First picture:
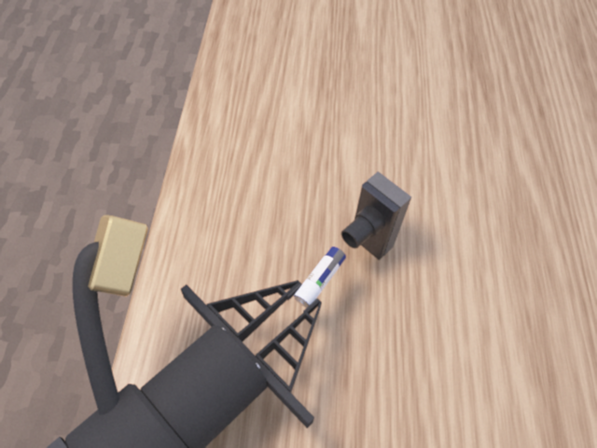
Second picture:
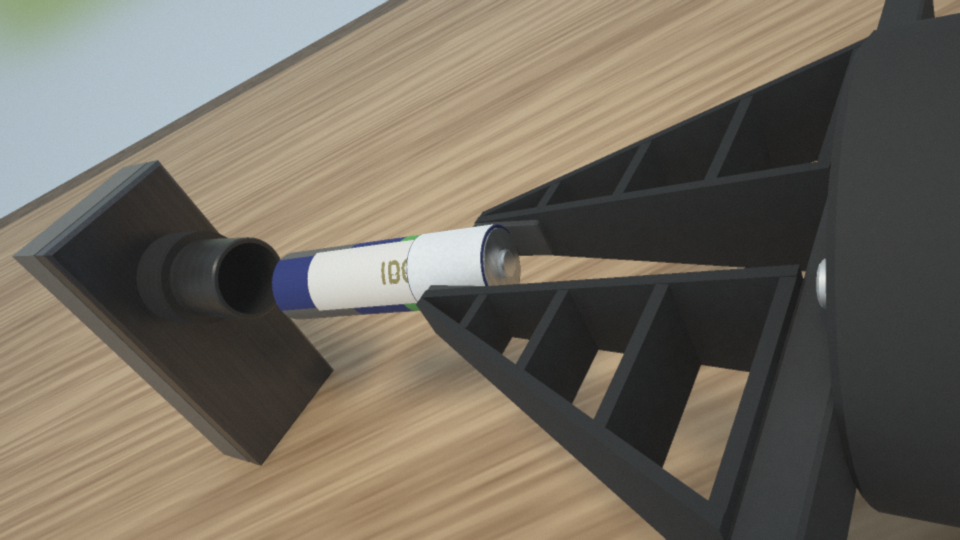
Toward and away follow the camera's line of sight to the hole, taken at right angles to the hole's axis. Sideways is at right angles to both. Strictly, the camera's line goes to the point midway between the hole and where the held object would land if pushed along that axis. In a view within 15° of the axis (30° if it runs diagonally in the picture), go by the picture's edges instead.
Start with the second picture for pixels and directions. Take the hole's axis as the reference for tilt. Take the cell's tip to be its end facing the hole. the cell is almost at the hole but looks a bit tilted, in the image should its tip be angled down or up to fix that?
its tip should be angled up.
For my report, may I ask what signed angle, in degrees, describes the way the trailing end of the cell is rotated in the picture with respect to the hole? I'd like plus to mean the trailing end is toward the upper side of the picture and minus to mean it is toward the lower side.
+5°
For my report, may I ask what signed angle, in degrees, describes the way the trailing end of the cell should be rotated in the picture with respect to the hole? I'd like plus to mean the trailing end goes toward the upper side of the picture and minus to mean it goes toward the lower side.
-5°
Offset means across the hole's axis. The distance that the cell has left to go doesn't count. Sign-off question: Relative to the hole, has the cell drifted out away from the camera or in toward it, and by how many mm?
Out away from the camera, 3 mm
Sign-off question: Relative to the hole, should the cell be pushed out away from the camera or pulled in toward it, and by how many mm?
In toward the camera, 3 mm
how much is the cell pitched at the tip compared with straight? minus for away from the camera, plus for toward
+9°
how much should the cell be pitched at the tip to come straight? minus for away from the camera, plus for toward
-9°
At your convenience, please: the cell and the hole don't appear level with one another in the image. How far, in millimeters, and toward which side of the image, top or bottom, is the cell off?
Toward the bottom, 1 mm
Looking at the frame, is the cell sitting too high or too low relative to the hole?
Too low
